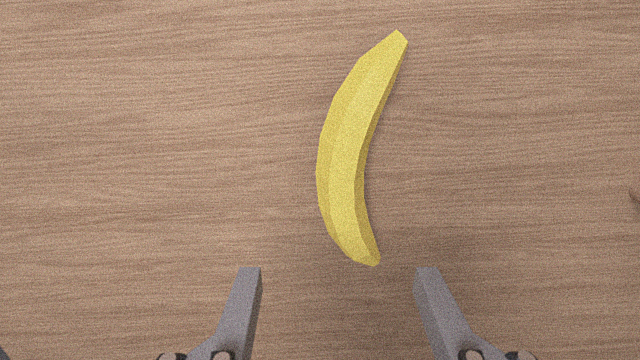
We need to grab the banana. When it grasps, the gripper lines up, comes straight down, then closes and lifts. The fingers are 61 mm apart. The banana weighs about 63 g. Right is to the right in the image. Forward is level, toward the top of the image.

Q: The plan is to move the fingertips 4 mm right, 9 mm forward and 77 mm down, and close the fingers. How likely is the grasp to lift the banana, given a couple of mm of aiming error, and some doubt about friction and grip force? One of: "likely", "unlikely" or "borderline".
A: borderline
